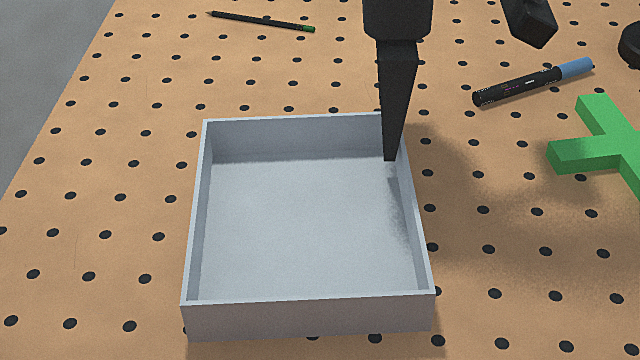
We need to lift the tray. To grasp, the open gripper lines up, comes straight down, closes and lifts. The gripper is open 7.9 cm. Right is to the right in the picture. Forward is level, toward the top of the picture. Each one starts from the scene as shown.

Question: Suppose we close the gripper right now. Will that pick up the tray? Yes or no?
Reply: Yes

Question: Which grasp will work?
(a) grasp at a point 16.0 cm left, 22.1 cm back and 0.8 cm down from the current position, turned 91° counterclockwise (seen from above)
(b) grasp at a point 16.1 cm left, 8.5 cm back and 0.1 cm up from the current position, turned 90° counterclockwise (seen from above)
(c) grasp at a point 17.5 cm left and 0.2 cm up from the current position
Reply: (b)

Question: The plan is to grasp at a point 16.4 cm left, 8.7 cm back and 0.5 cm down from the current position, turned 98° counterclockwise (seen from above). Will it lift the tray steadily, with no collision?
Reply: Yes.

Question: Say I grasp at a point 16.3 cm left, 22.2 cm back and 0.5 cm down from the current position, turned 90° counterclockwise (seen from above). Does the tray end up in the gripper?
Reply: No.

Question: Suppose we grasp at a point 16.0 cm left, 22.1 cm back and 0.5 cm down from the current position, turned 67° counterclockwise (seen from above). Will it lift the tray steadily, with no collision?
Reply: No.
